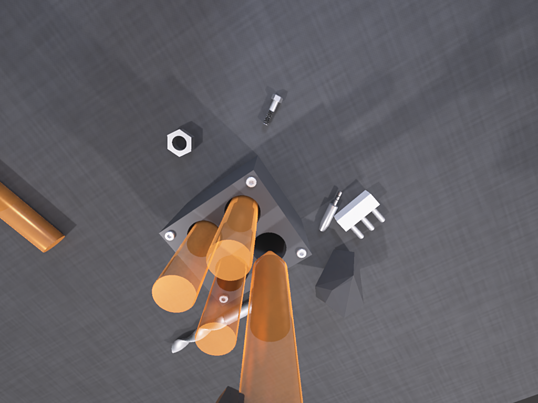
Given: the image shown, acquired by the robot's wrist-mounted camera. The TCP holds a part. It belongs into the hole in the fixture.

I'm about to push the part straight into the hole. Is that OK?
Yes. It's lined up and straight, so push it straight in.
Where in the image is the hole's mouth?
[269, 248]
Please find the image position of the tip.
[269, 254]
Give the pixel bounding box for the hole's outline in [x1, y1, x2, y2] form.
[251, 232, 286, 263]
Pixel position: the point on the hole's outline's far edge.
[269, 263]
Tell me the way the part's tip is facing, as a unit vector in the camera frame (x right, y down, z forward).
[0.00, -0.31, 0.95]
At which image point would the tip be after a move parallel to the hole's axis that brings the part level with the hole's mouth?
[269, 246]
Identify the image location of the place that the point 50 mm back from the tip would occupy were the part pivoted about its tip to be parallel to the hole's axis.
[270, 306]
